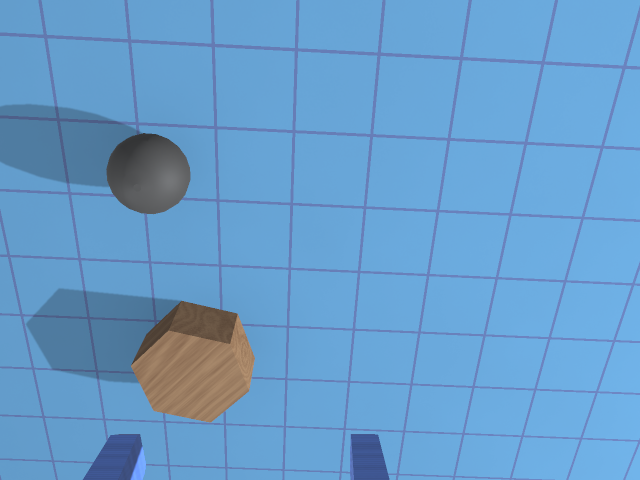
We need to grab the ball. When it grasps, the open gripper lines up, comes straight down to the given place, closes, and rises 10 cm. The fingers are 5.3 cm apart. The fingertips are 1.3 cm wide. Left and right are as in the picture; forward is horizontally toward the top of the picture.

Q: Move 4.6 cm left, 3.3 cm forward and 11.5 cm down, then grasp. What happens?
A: It's held firmly, and lifts cleanly.

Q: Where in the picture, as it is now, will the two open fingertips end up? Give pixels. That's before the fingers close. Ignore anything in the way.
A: (102, 179) and (228, 178)

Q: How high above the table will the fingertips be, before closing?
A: 1.9 cm

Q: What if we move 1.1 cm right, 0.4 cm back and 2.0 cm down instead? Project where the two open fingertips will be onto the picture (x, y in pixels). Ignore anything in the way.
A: (201, 405) and (383, 404)

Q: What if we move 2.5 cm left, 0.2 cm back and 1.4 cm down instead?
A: (70, 417) and (259, 417)

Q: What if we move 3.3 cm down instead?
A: (174, 366) and (345, 366)

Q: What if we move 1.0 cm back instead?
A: (148, 477) and (349, 476)
